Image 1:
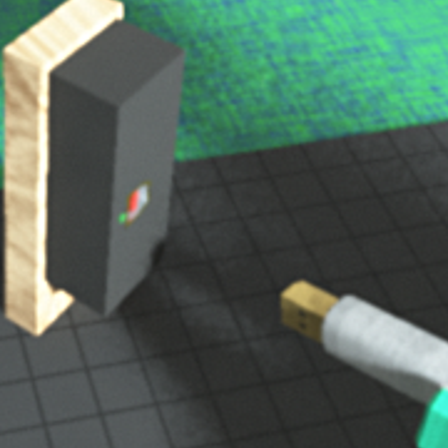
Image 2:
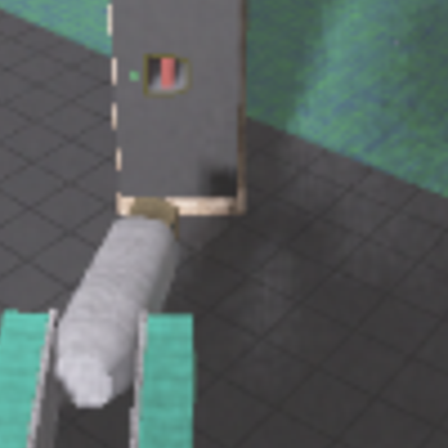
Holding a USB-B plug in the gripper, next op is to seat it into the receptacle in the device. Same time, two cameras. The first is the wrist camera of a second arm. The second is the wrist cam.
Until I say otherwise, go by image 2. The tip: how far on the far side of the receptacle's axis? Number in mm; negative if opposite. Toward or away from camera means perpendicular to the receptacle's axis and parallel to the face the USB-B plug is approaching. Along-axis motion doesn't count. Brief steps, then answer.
Image 2: tip at (157, 218), receptacle at (166, 75)
Image 1: tip at (291, 299), receptacle at (137, 201)
Let g be the gap along the axis, d the offset away from image 2's camera, and s the offset to the right in image 2
s ≈ 0.3 mm
In image 2 it looks 24.5 mm out along the axis: 0.5 g + 0.86 d = 24.5
In image 1 it looks 39.5 mm out along the axis: 0.93 g + 0.26 d + 0.27 s = 39.5
Solving: g = 41.1 mm, d = 4.6 mm
So: 4.6
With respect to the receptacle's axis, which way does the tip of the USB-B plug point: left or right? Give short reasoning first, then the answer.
Tip at (157, 218)
30 mm back along its center line: (117, 307)
If it were straight, that would be at (149, 343)
The difference has a component of 34.3 px left
At about 6.94 px/mm, that's 34.3 / 6.94 = 4.9 mm
Its rear end leans asin(4.9 / 30) = 9° that way, so its tip points right
So: right
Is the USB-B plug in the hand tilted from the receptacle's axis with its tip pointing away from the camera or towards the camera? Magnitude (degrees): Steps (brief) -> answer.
Tip at (157, 218)
30 mm back along its center line: (117, 307)
If it were straight, that would be at (149, 343)
The difference has a component of 29.2 px towards the camera
At about 4.87 px/mm, that's 29.2 / 4.87 = 6.0 mm
Its rear end leans asin(6.0 / 30) = 12° that way, so its tip points away from the camera
So: 12° away
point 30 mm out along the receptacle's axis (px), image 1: (249, 262)
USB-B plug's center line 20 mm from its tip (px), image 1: (369, 339)
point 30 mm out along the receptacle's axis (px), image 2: (160, 160)
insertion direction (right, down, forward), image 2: [-0.01, -0.40, 0.92]
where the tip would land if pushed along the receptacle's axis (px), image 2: (166, 93)
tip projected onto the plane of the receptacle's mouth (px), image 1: (136, 214)
